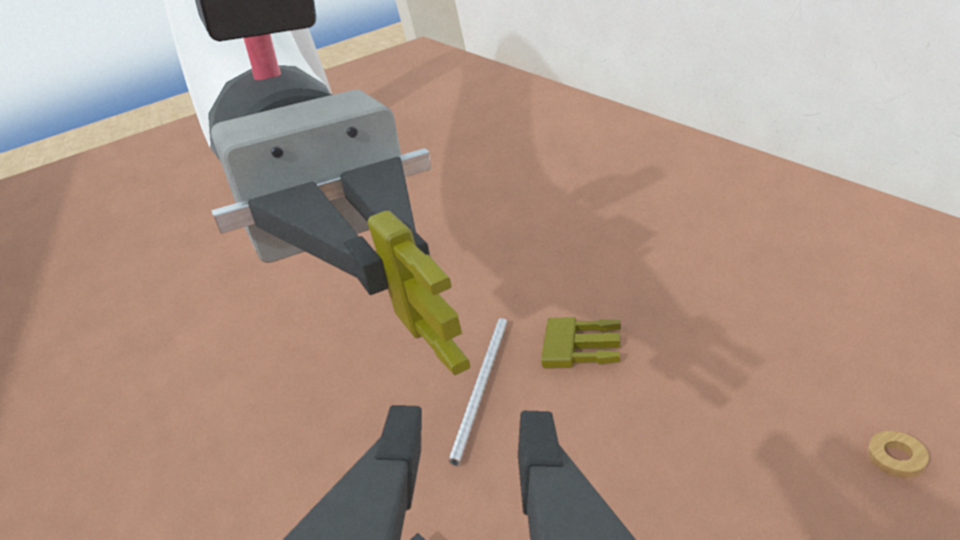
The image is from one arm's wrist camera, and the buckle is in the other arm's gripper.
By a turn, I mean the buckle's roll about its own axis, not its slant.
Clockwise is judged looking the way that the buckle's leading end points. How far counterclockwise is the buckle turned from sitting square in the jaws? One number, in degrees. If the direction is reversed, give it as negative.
-3

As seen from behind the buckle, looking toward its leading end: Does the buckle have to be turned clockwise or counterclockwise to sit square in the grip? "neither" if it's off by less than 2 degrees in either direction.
counterclockwise
